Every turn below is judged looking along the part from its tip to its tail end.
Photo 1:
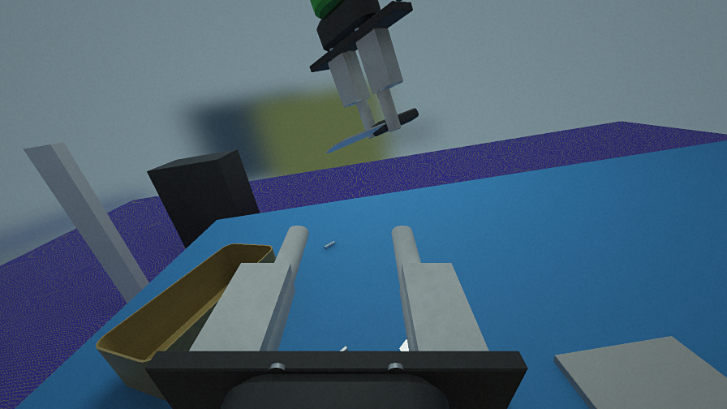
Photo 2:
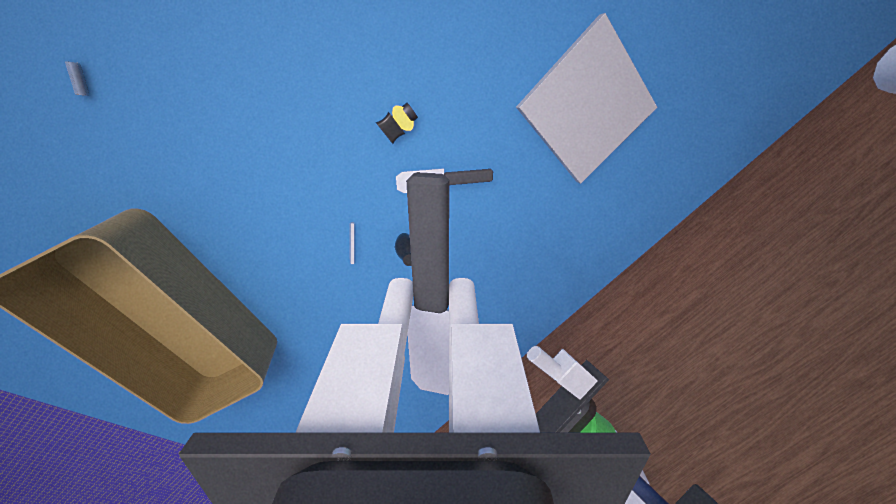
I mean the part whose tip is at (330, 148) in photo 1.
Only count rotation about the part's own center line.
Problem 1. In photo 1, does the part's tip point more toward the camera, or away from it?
Toward

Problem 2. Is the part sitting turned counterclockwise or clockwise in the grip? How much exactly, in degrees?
13.1° counterclockwise
